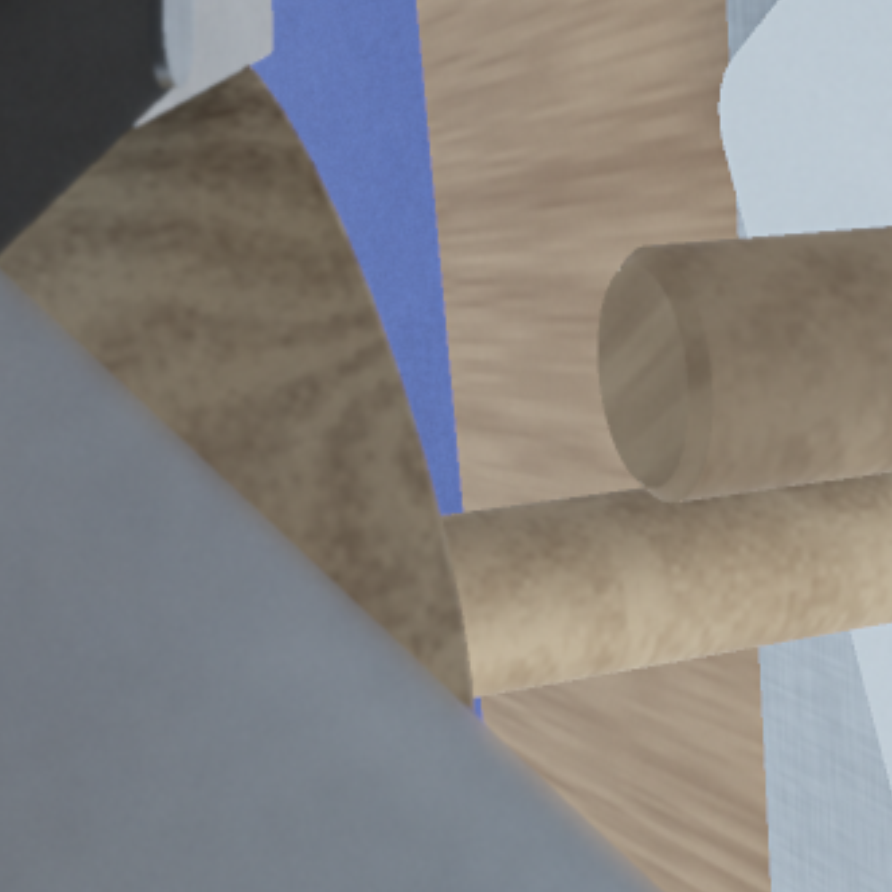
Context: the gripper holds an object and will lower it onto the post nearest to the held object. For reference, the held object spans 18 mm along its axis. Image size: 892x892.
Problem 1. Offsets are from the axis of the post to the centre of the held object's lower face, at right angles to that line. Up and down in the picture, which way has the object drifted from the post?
Down

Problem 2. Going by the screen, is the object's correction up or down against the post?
The correction is up on the screen.

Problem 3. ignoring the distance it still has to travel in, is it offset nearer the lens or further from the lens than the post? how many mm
nearer the lens, 4 mm

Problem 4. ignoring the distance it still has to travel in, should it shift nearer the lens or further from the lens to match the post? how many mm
further from the lens, 4 mm

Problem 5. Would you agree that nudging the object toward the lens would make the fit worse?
Yes

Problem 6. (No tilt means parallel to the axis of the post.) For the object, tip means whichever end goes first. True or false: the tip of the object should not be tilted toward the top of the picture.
True

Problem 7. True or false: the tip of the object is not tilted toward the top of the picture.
False

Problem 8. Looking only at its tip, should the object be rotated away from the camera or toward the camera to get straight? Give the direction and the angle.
Away from the camera, 2°

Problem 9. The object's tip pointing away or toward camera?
toward
